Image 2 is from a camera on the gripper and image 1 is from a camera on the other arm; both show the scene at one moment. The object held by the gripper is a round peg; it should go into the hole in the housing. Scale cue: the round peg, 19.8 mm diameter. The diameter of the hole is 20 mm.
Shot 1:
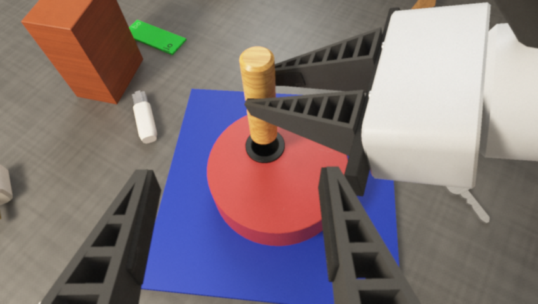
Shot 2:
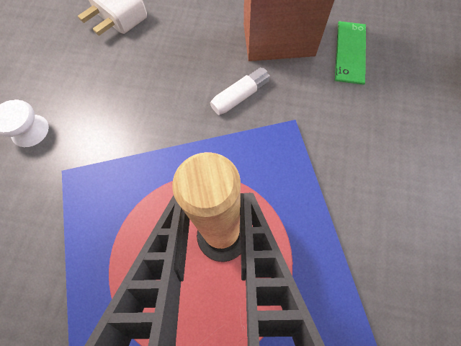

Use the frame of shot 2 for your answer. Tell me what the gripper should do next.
It's lined up and straight, so guide it straight in.
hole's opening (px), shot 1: (264, 144)
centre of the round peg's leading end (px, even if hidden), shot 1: (264, 134)
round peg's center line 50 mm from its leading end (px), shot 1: (259, 89)
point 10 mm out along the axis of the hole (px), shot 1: (264, 137)
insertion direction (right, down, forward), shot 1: [0.04, 0.51, 0.86]
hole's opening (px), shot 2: (222, 234)
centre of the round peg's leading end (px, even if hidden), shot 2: (221, 230)
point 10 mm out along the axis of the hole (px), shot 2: (221, 231)
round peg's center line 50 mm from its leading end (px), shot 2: (213, 206)
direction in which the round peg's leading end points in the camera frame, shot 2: [0.00, 0.34, 0.94]
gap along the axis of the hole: 14.4 mm
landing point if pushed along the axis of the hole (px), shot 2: (222, 234)
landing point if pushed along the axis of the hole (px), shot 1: (265, 144)
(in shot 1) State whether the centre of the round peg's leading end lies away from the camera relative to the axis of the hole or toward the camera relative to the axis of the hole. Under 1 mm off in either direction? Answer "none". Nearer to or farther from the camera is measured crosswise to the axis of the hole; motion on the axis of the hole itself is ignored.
none
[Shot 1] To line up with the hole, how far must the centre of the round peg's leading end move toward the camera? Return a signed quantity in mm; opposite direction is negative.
0.0
